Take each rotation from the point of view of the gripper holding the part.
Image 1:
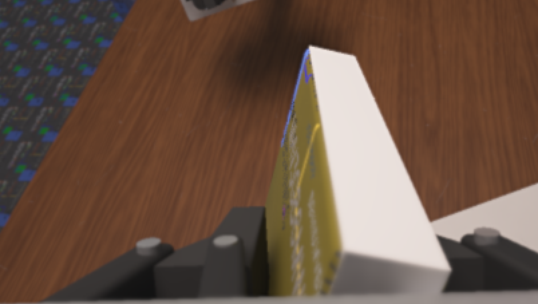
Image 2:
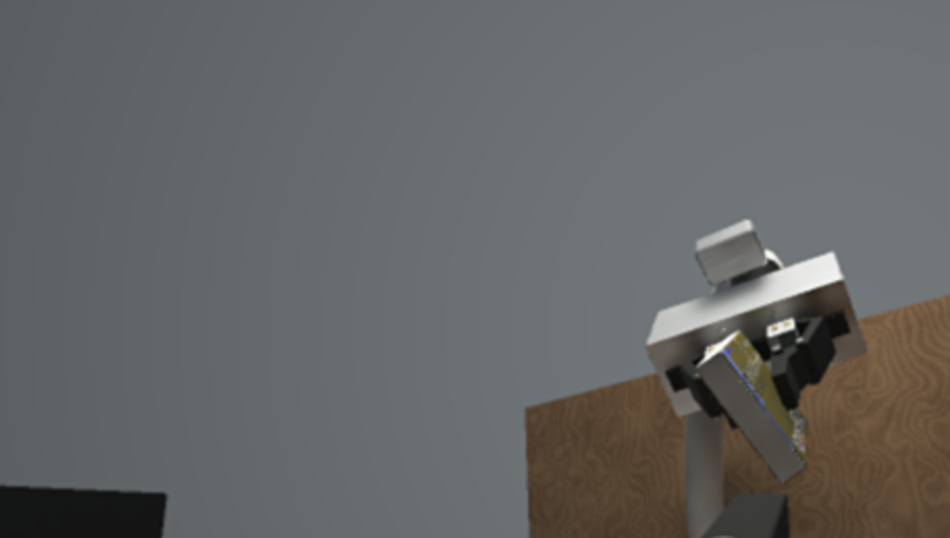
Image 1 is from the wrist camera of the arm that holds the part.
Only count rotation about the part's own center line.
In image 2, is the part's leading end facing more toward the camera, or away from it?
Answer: toward

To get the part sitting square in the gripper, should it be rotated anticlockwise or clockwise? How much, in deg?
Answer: 17 degrees anticlockwise

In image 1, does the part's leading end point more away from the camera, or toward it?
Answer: away
